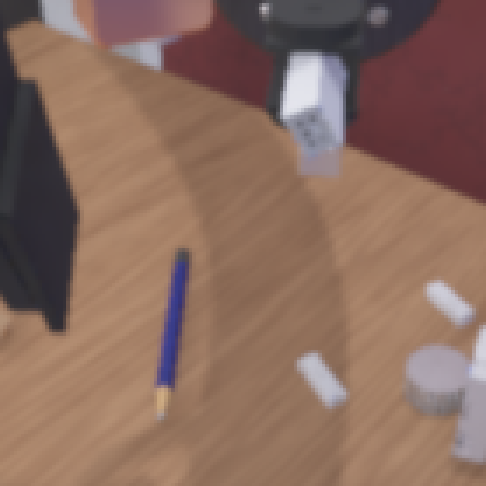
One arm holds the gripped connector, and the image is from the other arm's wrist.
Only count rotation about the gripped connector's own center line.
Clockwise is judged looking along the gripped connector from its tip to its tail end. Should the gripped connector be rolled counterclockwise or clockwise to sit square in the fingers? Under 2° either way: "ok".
clockwise
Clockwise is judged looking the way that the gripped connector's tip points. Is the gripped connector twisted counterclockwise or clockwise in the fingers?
clockwise
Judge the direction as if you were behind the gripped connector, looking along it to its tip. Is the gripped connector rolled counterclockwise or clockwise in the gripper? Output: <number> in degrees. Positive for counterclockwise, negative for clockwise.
-29
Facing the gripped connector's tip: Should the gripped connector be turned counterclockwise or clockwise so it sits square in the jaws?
clockwise
